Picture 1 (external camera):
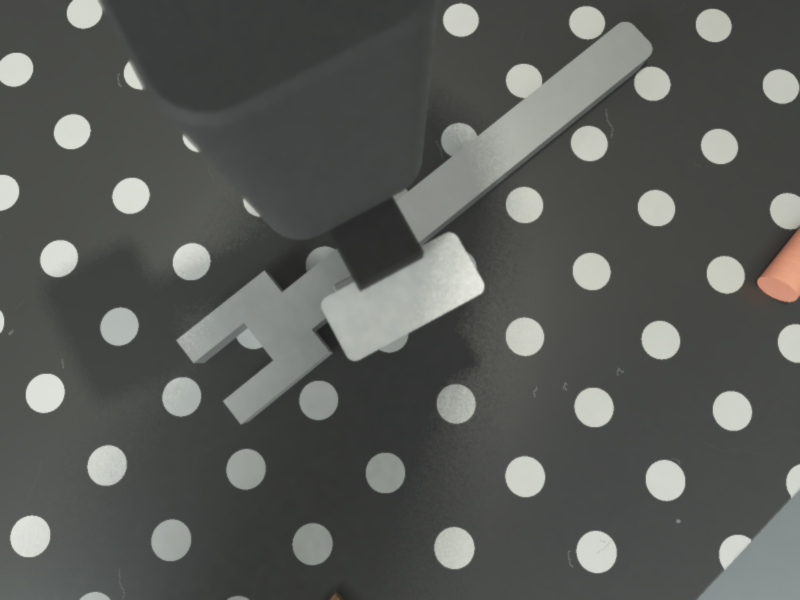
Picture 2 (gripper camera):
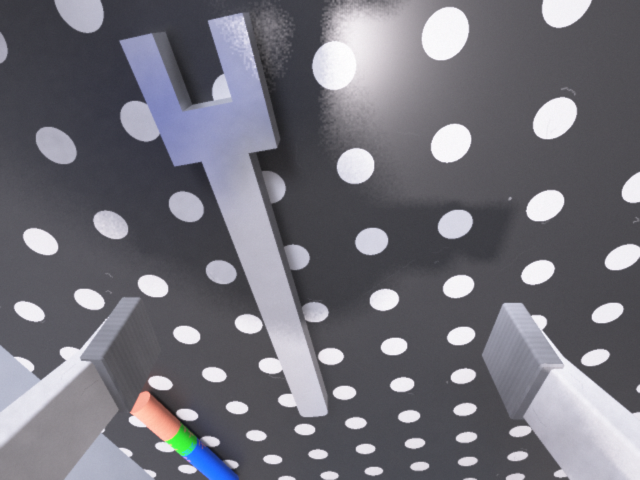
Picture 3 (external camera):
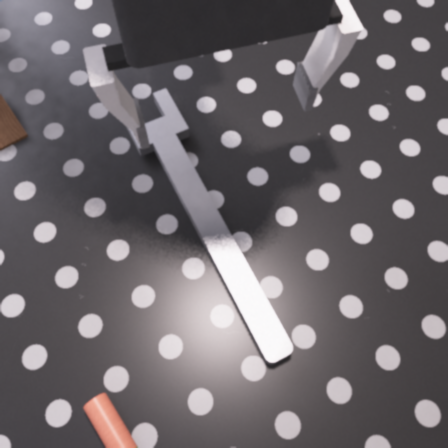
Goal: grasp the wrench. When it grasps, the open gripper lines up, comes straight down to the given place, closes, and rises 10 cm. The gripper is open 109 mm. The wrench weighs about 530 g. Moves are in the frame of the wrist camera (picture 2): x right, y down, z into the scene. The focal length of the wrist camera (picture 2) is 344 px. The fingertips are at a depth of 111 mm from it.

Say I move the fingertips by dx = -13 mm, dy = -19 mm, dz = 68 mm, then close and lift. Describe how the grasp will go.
It's held firmly, and lifts cleanly.

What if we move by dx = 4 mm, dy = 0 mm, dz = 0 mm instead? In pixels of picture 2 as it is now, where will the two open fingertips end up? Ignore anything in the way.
(165, 325) and (504, 330)

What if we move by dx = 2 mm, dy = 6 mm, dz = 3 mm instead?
(163, 340) and (492, 346)

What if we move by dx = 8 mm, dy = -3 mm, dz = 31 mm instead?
(207, 300) and (471, 304)

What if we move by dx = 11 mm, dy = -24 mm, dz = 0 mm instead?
(185, 252) and (524, 257)

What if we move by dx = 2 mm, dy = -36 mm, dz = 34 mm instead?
(195, 220) and (454, 224)

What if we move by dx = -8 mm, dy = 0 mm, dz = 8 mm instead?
(141, 319) and (457, 324)

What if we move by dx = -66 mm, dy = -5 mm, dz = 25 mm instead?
(16, 297) and (291, 301)

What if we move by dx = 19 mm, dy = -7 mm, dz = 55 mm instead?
(248, 283) and (474, 286)
